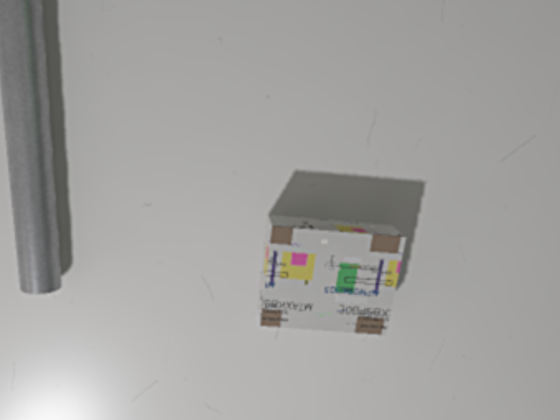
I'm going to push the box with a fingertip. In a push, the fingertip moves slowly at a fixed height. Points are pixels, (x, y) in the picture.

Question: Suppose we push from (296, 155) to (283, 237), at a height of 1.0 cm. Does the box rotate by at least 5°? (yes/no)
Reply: yes
